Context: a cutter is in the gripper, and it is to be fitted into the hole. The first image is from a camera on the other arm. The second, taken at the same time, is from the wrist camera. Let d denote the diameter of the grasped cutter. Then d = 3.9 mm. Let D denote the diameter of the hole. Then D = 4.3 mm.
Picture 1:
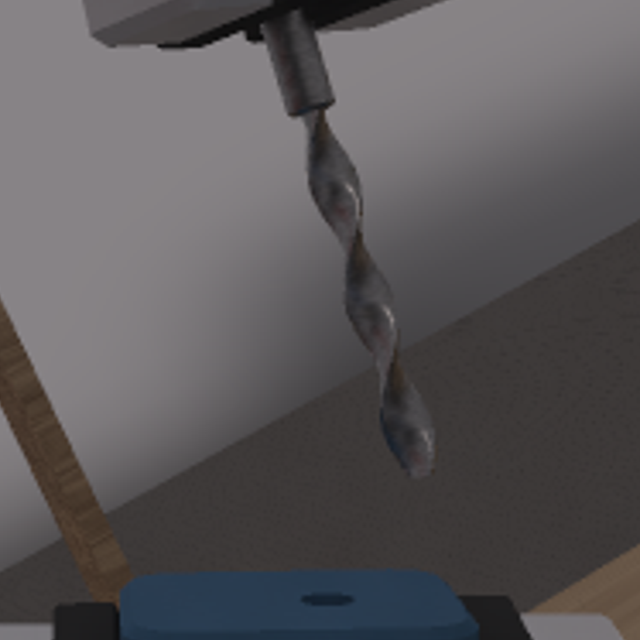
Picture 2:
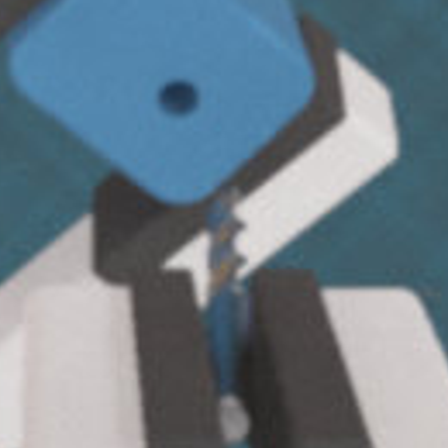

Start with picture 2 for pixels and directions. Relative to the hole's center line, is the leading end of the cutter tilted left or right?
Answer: right
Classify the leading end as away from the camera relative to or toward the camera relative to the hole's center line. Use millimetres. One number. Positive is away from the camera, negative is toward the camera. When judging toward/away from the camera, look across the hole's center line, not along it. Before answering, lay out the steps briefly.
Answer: Picture 2: leading end at (227, 204), hole at (178, 98)
Picture 1: leading end at (421, 474), hole at (327, 599)
Let g be the gap along the axis, d the offset away from picture 2's camera, and s the offset to the right in picture 2
s ≈ 2.4 mm
In picture 2 it looks 11.2 mm out along the axis: 0.51 g + 0.86 d - 0.01 s = 11.2
In picture 1 it looks 9.6 mm out along the axis: 0.97 g - 0.11 d + 0.2 s = 9.6
Solving: g = 10.2 mm, d = 7.0 mm
So: 7.0
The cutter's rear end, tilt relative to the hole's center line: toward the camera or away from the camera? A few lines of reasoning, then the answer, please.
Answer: If it were straight, the cutter would be seen about 34° from end-on
It's seen about 18° from end-on
Its rear end leans 34 - 18 = 16° toward the camera, so its leading end points away from the camera
So: toward
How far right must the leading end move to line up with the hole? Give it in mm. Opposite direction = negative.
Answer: -2.4
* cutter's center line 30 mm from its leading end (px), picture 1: (309, 101)
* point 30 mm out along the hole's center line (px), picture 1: (324, 215)
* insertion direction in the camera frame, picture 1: [0.01, 1.00, 0.08]
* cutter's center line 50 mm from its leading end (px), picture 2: (227, 408)
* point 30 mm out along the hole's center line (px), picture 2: (215, 268)
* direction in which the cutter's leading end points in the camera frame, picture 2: [0.08, -0.19, 0.98]
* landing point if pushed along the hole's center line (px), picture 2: (214, 151)
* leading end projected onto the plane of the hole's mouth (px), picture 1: (422, 603)
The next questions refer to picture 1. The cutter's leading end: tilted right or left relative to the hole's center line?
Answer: right
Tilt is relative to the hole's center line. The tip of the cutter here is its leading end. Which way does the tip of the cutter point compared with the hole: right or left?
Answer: Right
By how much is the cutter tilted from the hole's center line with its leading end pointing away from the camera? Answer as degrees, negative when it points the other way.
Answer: -4
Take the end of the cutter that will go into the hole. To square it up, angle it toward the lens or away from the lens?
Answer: Away from the lens
